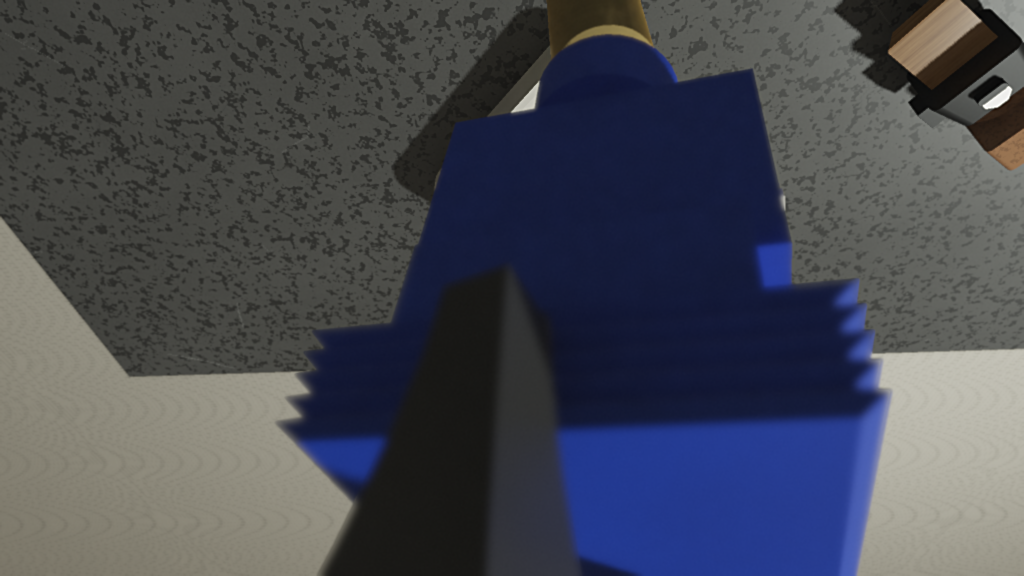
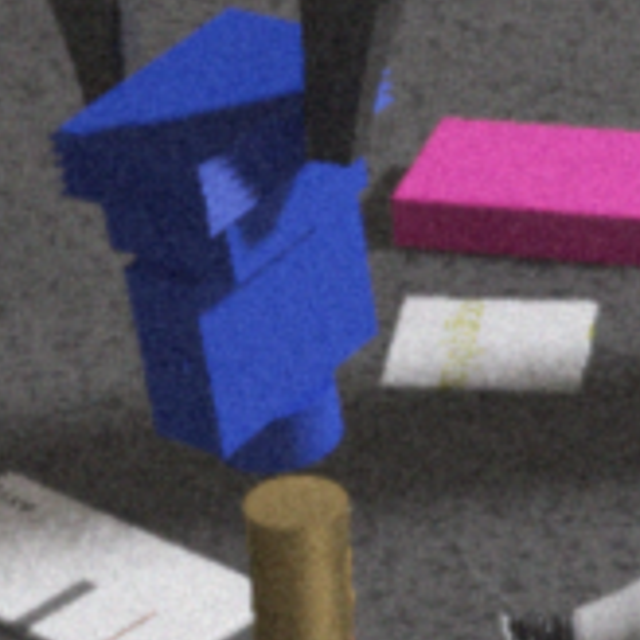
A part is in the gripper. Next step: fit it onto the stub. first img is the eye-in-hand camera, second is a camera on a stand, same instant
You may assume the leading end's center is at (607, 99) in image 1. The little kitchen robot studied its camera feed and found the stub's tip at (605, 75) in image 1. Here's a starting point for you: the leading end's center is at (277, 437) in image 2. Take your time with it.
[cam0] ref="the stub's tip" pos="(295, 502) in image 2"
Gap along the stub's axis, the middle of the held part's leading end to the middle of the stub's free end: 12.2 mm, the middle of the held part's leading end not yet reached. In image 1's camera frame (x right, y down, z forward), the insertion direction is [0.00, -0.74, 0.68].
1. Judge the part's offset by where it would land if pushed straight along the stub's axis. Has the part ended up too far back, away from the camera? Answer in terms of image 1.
No

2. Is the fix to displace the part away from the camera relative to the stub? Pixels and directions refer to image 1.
Yes

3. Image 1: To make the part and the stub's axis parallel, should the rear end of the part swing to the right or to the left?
Right
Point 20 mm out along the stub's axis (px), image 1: (617, 144)
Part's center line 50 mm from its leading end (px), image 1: (594, 354)
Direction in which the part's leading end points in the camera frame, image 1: [0.12, -0.74, 0.67]
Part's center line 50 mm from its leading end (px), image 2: (233, 185)
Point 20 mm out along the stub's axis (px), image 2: (290, 401)
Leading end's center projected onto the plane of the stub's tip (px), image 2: (281, 498)
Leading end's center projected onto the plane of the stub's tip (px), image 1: (600, 60)
